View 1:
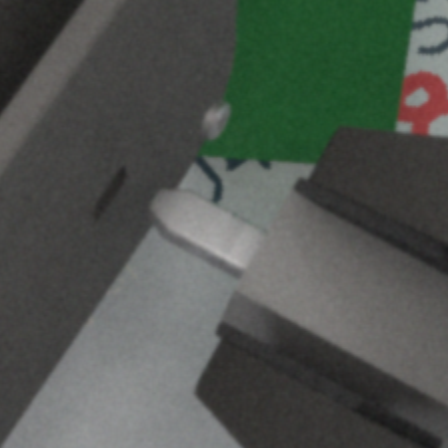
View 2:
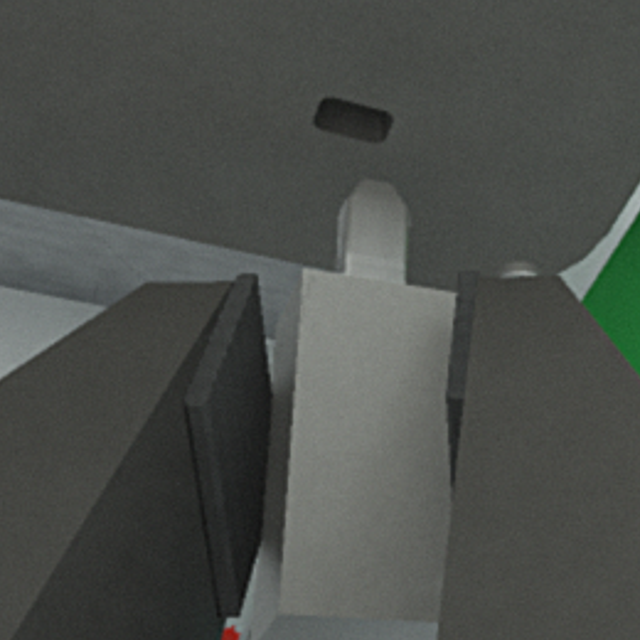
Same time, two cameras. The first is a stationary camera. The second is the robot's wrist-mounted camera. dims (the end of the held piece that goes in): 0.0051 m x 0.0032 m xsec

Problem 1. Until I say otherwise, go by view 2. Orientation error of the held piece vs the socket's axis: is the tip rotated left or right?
left

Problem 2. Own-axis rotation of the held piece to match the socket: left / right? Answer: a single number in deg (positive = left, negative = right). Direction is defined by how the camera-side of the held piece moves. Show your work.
Across its tip, its midline runs from [359, 183] to [392, 189]
Matched to the socket, that would run from [359, 183] to [392, 189]
So it's rolled about 0°
=> 0

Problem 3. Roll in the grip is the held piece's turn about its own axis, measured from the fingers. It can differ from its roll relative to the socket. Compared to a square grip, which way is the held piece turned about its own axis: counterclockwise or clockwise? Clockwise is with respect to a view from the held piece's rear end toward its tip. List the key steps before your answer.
Across its tip, its midline runs from [359, 183] to [392, 189]
Square in the fingers, that would run from [358, 186] to [392, 186]
So it's rolled about 21° clockwise
=> clockwise

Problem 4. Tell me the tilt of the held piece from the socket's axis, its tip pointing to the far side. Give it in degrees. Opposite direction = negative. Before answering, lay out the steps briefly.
If it were straight, the held piece would be seen about 48° from end-on
It's seen about 58° from end-on
Its rear end leans 58 - 48 = 10° to the far side, so its tip points to the near side
=> -10

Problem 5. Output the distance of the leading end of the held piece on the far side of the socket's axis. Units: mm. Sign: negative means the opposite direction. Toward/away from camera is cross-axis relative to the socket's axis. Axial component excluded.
+3.9

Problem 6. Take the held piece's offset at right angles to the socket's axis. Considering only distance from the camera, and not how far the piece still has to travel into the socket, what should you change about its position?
Move it closer to the camera
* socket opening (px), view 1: [109, 193]
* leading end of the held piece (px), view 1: [153, 201]
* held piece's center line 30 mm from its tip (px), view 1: [421, 347]
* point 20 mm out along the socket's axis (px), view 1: [287, 289]
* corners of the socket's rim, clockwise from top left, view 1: [124, 161], [126, 180], [94, 225], [92, 207]
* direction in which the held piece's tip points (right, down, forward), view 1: [-0.87, -0.48, 0.05]
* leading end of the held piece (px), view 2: [375, 186]
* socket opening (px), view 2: [353, 120]
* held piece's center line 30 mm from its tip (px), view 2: [358, 543]
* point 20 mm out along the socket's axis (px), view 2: [334, 320]
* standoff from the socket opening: 3.2 mm
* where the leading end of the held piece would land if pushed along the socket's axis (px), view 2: [378, 157]
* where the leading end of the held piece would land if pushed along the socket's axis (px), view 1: [126, 187]

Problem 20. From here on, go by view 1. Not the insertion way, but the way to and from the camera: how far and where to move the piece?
4.2 mm closer to the camera

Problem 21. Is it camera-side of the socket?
No.
